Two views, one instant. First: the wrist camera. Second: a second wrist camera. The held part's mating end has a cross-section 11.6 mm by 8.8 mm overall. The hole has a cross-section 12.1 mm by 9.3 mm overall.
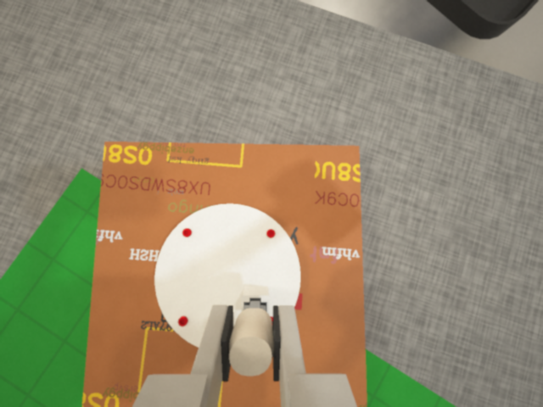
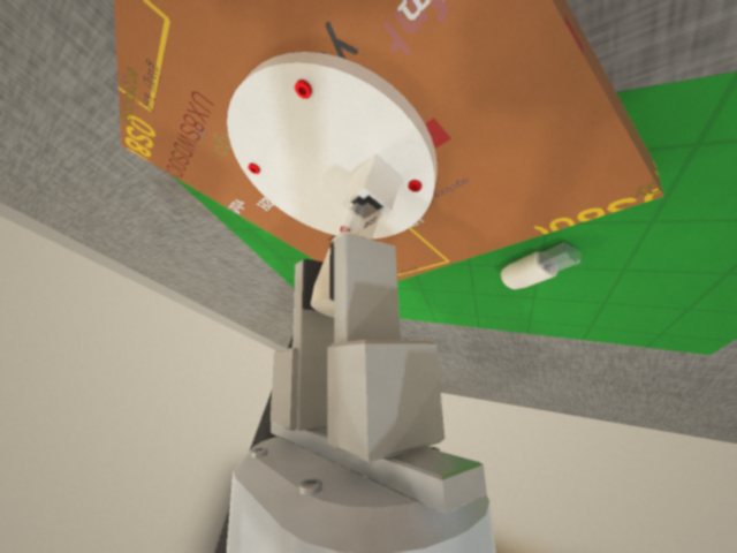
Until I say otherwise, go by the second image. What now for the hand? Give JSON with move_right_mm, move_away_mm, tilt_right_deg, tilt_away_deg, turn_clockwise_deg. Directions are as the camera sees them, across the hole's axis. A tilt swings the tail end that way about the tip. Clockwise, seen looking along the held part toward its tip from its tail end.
{"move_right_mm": -0.2, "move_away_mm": -0.1, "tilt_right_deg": 0, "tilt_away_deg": 0, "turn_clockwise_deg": 0}
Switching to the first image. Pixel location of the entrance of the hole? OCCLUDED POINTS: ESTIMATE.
[255, 309]
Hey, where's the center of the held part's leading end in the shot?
[255, 311]
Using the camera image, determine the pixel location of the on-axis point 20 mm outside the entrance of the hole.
[253, 325]
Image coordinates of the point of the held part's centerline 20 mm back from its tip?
[253, 328]
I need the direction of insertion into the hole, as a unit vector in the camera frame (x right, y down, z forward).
[-0.02, 0.10, 0.99]
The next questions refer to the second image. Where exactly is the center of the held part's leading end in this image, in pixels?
[365, 213]
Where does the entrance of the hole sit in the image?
[366, 207]
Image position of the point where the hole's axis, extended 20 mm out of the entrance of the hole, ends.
[351, 249]
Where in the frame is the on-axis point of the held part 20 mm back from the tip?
[350, 256]
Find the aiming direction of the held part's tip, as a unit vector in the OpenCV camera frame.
[0.26, -0.85, 0.46]
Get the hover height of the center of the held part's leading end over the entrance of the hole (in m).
0.003 m
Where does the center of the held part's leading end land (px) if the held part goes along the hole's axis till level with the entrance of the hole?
[366, 207]
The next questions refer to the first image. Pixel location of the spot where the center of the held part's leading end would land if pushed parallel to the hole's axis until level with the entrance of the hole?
[255, 309]
